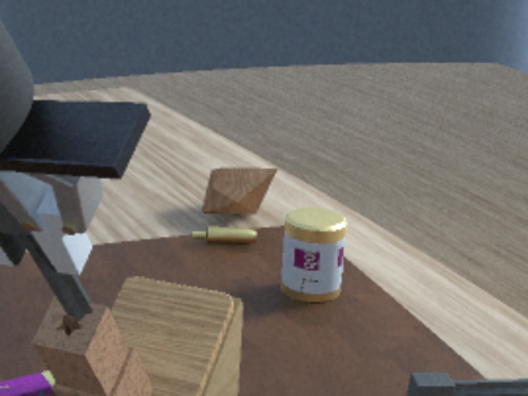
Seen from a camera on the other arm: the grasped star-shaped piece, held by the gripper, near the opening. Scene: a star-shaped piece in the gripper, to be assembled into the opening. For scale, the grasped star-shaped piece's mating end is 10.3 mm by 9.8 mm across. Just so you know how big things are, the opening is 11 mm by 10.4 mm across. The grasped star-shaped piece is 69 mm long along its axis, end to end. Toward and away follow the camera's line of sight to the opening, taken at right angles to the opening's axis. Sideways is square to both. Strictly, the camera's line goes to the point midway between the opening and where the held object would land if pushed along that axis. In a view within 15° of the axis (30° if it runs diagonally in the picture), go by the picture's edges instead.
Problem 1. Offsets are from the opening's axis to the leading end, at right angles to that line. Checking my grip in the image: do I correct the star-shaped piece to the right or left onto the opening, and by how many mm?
Left, 6 mm
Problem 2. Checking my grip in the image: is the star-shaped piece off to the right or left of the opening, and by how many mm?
Right, 6 mm
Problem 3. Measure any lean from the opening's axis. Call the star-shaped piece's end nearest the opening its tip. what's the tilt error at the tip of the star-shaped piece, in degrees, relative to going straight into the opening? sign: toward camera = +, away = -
+10°
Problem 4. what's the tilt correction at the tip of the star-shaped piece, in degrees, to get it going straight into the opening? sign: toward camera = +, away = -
-10°
